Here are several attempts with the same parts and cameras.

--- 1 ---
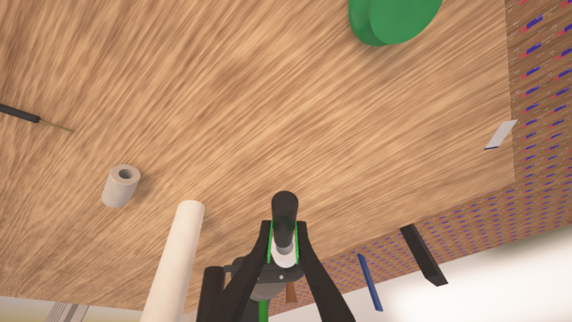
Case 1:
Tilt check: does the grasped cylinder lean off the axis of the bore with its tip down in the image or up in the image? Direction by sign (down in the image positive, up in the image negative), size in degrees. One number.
-1
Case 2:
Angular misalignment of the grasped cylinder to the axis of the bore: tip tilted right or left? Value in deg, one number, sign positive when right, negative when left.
-4
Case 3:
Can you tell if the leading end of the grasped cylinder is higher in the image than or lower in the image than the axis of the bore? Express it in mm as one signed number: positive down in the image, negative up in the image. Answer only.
-0.1
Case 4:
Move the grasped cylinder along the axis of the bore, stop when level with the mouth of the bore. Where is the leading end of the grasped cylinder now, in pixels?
[284, 245]
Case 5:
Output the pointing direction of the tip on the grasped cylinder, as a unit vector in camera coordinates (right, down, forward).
[-0.02, 0.58, 0.82]

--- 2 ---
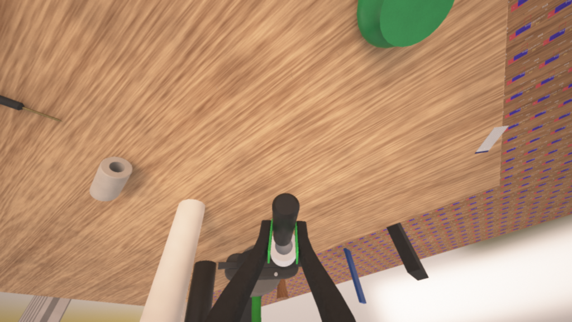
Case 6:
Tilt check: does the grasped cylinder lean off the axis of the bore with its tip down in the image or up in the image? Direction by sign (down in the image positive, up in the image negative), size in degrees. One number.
-2
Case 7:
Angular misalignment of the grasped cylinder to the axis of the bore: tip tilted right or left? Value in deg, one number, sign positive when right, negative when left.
-1
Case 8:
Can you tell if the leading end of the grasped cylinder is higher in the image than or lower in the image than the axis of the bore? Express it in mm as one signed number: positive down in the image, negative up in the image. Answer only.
-2.1
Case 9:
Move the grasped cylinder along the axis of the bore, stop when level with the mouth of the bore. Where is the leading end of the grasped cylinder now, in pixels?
[282, 243]
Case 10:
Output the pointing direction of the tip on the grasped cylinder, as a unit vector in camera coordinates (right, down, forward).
[-0.04, 0.54, 0.84]

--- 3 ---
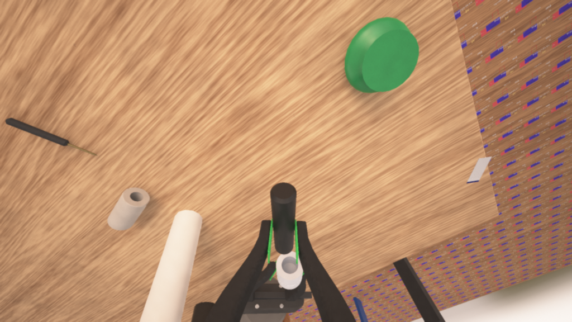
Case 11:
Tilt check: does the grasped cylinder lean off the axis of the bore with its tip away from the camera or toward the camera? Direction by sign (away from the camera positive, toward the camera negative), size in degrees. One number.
0
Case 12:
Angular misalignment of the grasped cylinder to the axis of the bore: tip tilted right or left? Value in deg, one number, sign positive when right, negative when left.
0
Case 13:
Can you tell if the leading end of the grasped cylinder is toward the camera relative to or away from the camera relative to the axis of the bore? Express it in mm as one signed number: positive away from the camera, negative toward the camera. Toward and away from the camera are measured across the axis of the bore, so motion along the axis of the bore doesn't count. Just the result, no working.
-1.3
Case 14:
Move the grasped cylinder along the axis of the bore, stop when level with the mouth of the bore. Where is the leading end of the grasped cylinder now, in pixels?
[284, 266]
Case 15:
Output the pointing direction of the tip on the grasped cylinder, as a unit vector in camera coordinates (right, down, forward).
[0.00, 0.71, 0.71]

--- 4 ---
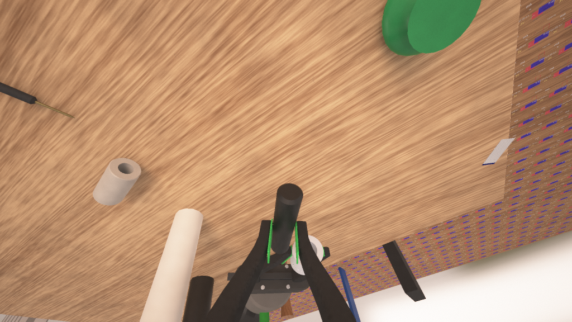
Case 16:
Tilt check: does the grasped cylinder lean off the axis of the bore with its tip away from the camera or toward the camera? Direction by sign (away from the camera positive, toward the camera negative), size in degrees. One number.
-6
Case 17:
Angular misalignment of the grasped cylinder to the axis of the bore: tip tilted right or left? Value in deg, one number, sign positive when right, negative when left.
-1
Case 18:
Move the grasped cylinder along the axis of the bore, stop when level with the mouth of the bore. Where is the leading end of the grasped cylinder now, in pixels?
[279, 249]
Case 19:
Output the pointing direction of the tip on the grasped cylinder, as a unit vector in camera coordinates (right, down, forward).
[-0.10, 0.69, 0.71]
